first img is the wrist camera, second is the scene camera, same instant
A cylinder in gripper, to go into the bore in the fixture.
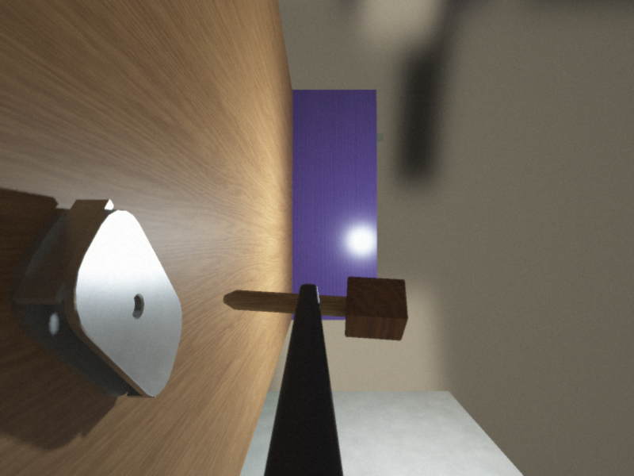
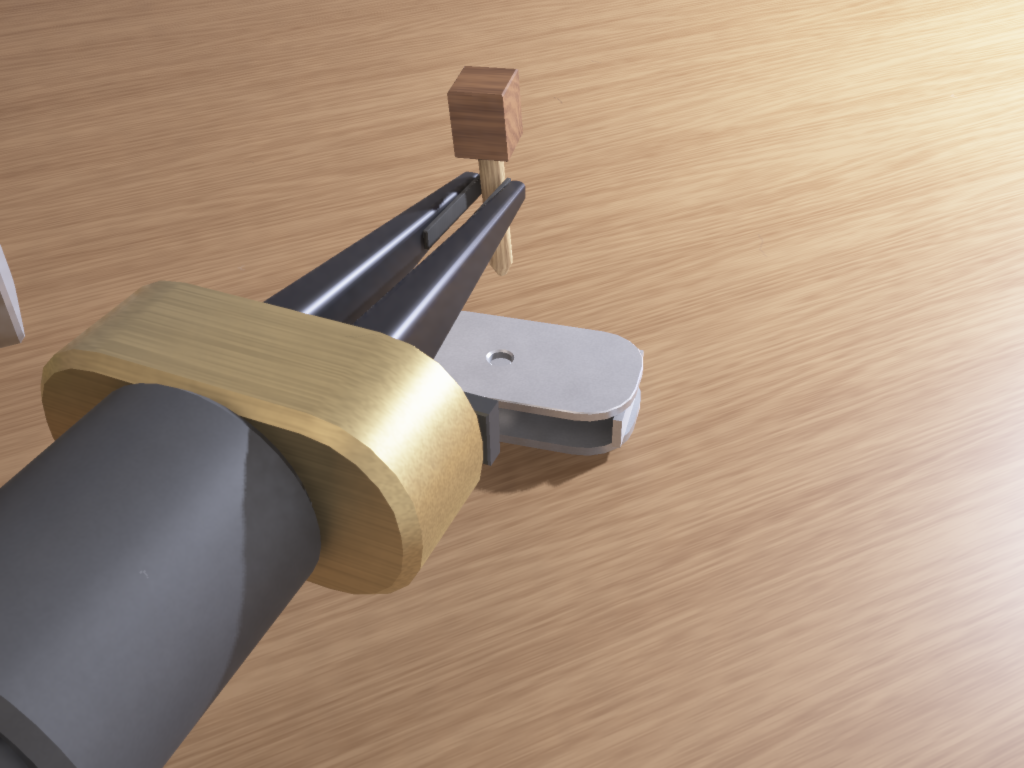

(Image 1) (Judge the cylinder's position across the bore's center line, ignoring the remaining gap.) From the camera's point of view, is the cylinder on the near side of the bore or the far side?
The far side.
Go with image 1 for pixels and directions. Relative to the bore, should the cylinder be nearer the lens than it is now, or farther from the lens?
Nearer
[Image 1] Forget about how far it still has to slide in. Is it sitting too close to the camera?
No
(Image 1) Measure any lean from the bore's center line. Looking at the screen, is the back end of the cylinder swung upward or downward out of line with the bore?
downward
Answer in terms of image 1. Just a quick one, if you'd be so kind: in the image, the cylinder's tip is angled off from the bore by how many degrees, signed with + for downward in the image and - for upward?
-4°
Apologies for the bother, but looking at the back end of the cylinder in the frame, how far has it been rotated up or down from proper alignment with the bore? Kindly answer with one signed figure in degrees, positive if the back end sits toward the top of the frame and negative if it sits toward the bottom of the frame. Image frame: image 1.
-4°
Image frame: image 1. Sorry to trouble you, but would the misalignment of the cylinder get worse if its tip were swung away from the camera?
Yes
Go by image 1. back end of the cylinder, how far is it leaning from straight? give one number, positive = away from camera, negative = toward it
-4°
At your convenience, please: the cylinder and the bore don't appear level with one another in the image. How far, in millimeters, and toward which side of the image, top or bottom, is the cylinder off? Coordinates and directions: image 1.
Toward the top, 3 mm
